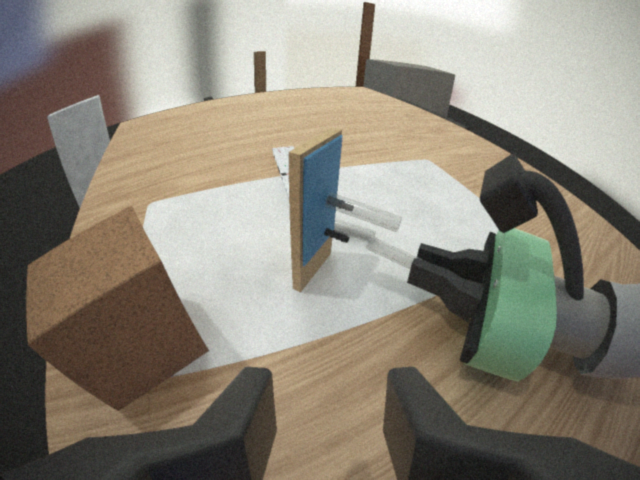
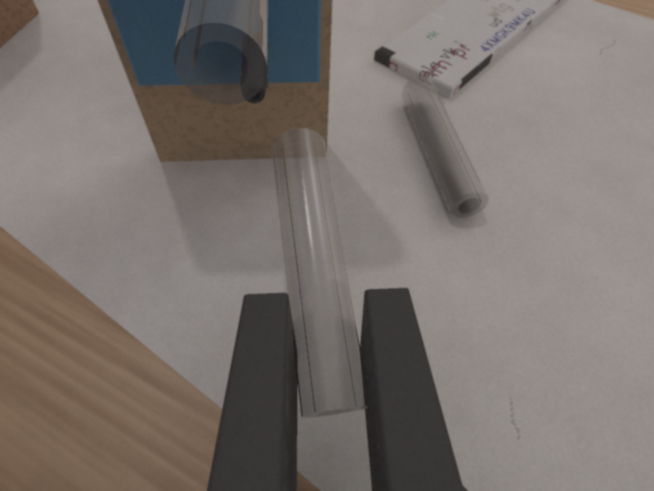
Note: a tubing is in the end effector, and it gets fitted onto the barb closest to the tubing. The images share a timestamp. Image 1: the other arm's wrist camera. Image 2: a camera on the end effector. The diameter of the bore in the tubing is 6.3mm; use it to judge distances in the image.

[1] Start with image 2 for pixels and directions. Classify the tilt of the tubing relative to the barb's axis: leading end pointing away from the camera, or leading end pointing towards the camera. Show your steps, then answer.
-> Leading end at (298, 144)
30 mm back along its center line: (318, 290)
If it were straight, that would be at (304, 279)
The difference has a component of 14.9 px away from the camera
At about 3.13 px/mm, that's 14.9 / 3.13 = 4.8 mm
Its back end leans asin(4.8 / 30) = 9° that way, so its leading end points towards the camera
So: towards

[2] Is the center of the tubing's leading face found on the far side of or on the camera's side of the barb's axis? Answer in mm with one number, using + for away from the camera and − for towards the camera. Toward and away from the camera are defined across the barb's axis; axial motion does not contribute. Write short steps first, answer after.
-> Image 2: leading end at (298, 144), barb at (253, 94)
Image 1: leading end at (368, 242), barb at (348, 240)
Let g be the gap along the axis, d the offset away from image 2's camera, and s the offset to the right in image 2
s ≈ 8.7 mm
In image 2 it looks 8.6 mm out along the axis: 0.6 g + 0.8 d - 0.06 s = 8.6
In image 1 it looks 14.0 mm out along the axis: 0.97 g + 0.16 d + 0.2 s = 14.0
Solving: g = 12.3 mm, d = 2.2 mm
So: 2.2

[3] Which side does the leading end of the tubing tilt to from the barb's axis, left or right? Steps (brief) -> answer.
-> Leading end at (298, 144)
30 mm back along its center line: (318, 290)
If it were straight, that would be at (304, 279)
The difference has a component of 16.1 px right
At about 6.22 px/mm, that's 16.1 / 6.22 = 2.6 mm
Its back end leans asin(2.6 / 30) = 5° that way, so its leading end points left
So: left
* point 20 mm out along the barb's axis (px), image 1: (374, 250)
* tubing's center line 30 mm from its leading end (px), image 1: (406, 259)
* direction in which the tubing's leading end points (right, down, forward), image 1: [-0.90, -0.42, 0.14]
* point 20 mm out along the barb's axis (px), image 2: (250, 164)
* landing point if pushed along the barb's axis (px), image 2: (296, 103)
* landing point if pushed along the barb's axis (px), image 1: (352, 236)

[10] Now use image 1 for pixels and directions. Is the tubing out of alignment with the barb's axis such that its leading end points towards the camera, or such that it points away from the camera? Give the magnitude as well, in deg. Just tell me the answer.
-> towards, 10 degrees

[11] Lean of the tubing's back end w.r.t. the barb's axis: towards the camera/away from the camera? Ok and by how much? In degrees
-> away, 10 degrees
